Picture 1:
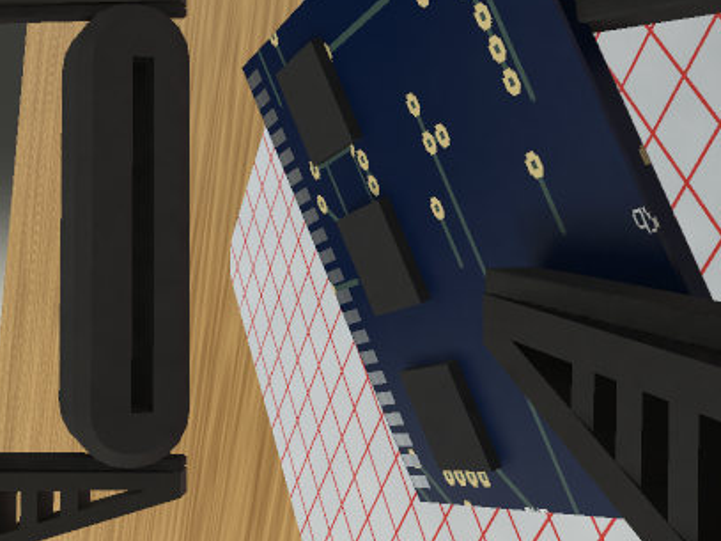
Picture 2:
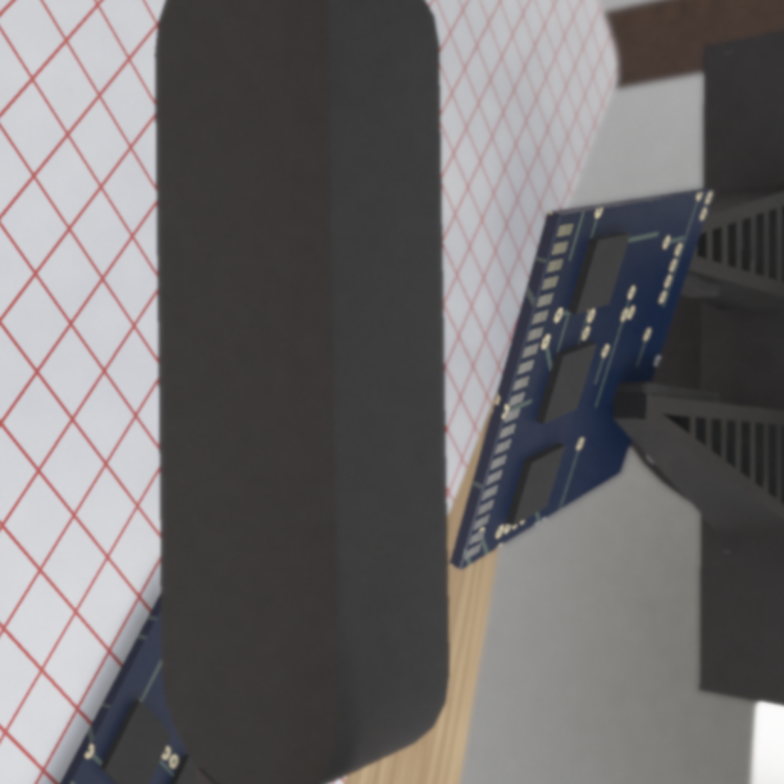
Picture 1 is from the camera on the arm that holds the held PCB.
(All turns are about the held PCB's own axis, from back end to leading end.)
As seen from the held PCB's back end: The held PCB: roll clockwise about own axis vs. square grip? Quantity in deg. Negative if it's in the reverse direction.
-20

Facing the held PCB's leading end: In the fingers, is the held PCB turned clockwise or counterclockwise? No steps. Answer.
clockwise

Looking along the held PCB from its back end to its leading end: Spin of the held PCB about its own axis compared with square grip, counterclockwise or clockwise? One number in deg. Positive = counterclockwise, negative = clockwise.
20

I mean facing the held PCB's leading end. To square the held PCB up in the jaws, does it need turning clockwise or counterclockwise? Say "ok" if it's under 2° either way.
counterclockwise
